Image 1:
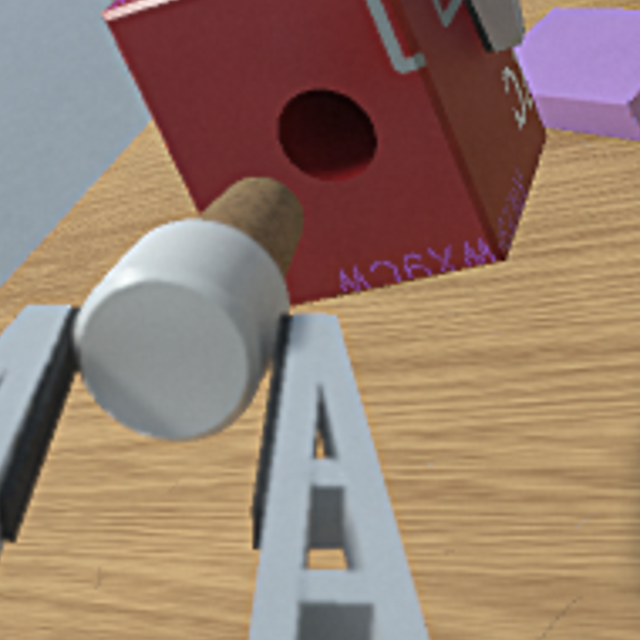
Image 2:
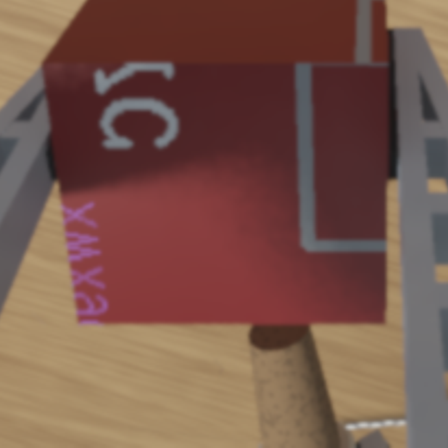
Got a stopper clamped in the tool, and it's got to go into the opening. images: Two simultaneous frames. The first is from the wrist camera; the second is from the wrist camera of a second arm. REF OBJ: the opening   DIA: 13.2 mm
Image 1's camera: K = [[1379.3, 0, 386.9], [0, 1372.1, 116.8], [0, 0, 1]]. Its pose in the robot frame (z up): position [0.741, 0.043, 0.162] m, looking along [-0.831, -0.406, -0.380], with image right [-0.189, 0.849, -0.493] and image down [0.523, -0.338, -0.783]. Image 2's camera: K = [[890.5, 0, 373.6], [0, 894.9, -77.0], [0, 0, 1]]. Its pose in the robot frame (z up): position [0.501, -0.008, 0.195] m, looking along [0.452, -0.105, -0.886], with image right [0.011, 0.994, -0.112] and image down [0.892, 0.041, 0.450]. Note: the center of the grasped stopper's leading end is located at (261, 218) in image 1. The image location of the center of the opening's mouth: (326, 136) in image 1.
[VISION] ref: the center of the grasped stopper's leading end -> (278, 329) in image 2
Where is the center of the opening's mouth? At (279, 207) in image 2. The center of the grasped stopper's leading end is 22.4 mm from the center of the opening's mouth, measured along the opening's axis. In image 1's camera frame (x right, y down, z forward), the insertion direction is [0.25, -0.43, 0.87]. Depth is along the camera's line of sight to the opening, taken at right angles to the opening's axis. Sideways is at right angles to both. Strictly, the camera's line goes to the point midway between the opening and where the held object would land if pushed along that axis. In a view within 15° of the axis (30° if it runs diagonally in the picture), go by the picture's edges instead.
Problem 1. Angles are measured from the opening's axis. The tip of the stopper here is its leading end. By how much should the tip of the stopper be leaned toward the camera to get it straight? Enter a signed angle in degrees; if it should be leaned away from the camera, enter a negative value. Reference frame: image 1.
11°
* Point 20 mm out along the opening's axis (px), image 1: (276, 212)
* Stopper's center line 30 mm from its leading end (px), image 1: (183, 330)
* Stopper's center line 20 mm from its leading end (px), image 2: (300, 435)
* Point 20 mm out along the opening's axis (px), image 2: (283, 313)
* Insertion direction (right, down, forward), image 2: [0.00, -0.94, -0.34]
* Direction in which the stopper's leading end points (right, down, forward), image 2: [-0.15, -0.96, -0.22]
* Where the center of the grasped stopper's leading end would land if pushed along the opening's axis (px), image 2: (273, 211)
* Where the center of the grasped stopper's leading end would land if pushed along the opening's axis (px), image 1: (319, 131)
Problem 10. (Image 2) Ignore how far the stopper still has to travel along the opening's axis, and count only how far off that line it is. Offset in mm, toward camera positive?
0.7 mm
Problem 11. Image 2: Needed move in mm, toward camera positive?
-0.7 mm
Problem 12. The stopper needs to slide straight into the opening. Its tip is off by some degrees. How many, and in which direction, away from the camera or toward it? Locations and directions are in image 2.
8 degrees, away from the camera.
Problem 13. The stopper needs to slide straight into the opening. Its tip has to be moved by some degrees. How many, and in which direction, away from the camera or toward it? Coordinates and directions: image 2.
8 degrees, toward the camera.
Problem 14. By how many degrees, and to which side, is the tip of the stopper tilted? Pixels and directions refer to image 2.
8° to the left
